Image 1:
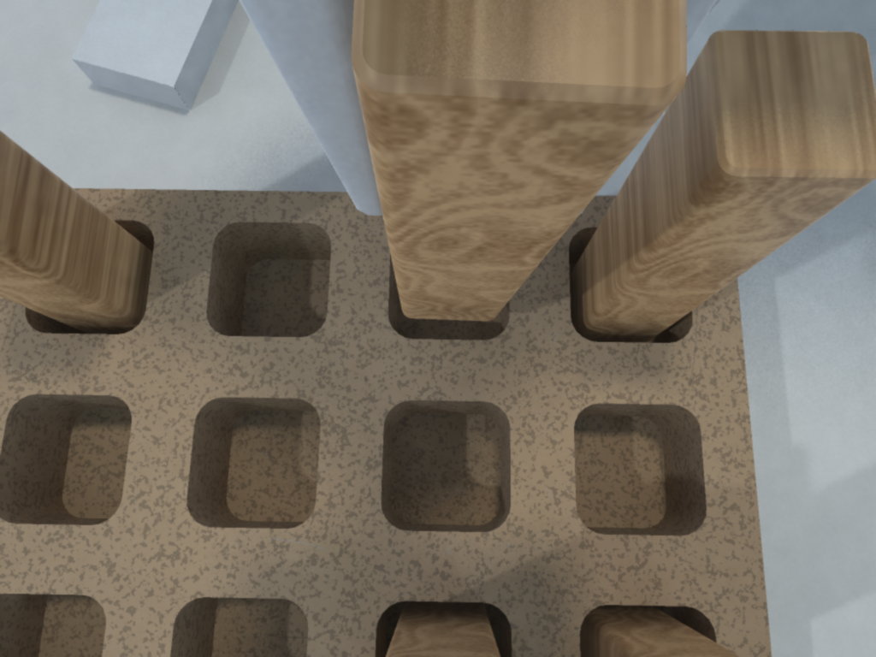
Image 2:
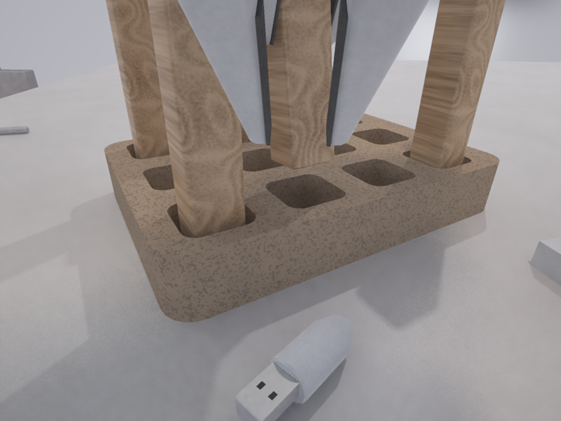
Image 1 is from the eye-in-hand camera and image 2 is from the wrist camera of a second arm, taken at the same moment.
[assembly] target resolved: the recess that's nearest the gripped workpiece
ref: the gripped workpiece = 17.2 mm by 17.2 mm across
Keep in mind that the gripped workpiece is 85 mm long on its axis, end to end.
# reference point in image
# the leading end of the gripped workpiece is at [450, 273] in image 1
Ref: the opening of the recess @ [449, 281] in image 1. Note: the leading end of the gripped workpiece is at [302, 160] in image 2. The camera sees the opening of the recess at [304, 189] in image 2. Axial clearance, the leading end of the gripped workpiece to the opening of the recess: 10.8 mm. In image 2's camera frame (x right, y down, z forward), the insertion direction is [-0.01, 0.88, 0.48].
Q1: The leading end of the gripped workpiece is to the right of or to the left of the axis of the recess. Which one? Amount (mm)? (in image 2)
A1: 1.3 mm left
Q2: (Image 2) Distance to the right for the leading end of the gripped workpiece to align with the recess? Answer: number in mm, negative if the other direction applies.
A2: +1.3
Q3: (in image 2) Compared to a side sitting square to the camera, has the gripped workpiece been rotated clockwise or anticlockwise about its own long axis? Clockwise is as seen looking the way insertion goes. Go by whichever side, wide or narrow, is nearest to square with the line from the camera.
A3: anticlockwise
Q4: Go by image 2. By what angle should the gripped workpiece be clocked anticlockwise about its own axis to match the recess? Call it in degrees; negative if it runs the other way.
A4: +1
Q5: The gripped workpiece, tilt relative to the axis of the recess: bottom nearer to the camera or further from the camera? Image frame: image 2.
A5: nearer
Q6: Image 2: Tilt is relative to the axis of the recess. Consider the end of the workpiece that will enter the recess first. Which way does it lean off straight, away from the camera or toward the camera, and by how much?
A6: Toward the camera, 4°
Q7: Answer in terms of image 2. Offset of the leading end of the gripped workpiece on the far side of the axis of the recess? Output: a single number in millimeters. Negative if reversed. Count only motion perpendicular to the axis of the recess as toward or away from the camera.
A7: +1.5
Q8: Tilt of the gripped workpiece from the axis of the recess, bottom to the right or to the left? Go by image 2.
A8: right
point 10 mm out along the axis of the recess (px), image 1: [449, 264]
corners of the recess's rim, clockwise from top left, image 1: [391, 224], [509, 225], [509, 340], [387, 338]
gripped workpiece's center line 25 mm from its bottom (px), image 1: [458, 237]
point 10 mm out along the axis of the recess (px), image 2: [305, 163]
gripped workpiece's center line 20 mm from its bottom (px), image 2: [298, 101]
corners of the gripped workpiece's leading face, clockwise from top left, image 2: [271, 160], [308, 151], [334, 160], [294, 170]
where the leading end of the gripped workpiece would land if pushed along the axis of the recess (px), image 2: [301, 187]
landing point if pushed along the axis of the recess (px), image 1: [450, 290]
